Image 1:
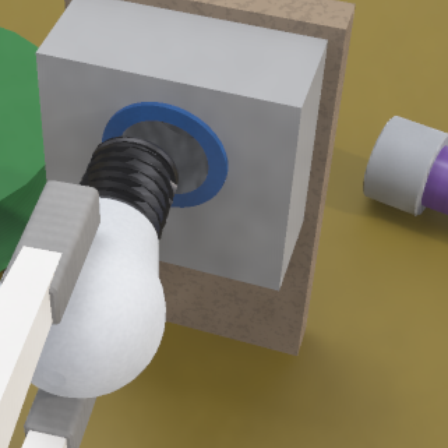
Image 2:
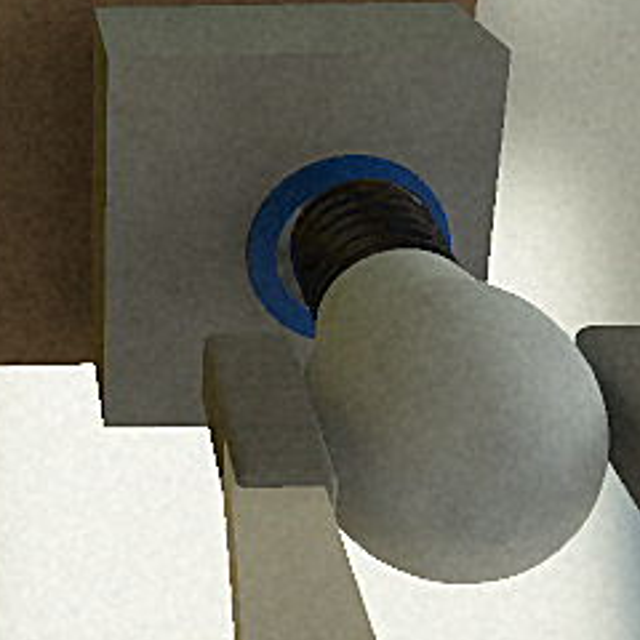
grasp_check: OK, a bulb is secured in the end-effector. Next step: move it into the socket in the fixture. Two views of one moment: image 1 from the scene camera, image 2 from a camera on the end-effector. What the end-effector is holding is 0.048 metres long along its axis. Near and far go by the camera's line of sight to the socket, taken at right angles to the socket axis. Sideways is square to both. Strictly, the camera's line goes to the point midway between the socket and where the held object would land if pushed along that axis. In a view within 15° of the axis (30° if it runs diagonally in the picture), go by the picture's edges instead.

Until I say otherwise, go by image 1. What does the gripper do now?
Tilt the bulb's back end 5° left, pivoting on its leading end. Move the bulb 0.0036 m right and 0.0013 m closer to the camera. Then slide it straight in.
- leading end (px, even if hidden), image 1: (135, 168)
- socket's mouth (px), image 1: (163, 158)
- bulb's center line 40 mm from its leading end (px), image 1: (70, 336)
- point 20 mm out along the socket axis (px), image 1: (126, 231)
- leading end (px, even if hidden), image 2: (359, 238)
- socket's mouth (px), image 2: (348, 252)
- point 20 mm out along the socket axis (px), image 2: (395, 335)
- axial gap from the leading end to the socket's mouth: 0.0043 m
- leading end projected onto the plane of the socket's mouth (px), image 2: (350, 223)
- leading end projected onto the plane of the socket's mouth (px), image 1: (143, 154)

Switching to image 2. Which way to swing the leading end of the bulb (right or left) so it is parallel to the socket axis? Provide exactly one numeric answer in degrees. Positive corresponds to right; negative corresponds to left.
-3
